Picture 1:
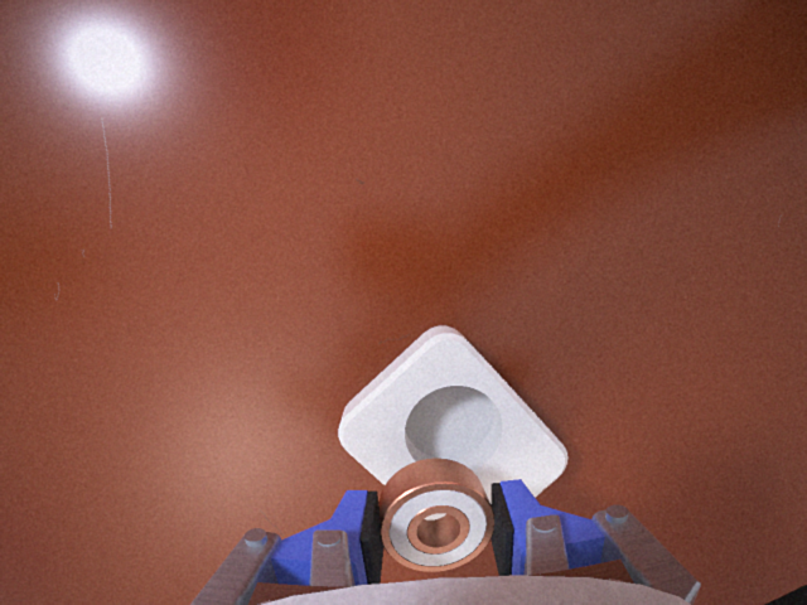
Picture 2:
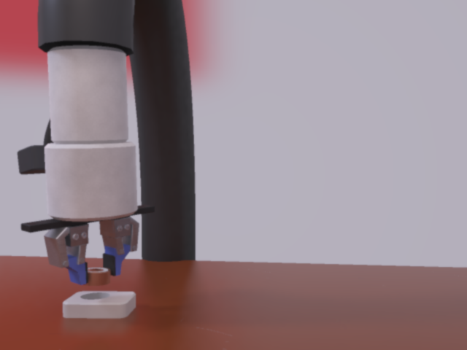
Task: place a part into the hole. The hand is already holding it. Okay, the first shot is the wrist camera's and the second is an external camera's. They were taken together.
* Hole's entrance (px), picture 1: (454, 432)
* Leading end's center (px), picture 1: (432, 504)
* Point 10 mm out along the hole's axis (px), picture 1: (459, 447)
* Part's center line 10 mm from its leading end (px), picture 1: (437, 527)
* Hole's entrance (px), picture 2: (95, 295)
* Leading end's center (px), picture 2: (95, 282)
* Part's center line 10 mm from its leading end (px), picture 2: (95, 271)
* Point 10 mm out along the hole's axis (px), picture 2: (95, 285)
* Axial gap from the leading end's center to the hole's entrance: 16 mm
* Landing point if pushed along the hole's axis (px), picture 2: (95, 299)
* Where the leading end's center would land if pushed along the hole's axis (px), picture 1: (427, 475)
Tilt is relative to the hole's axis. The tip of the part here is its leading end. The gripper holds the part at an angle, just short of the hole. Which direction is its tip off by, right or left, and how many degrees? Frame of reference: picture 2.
Left, 3 degrees
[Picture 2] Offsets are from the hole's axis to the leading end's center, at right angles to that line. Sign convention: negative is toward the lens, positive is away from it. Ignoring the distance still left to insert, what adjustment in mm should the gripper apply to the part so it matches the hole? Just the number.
15
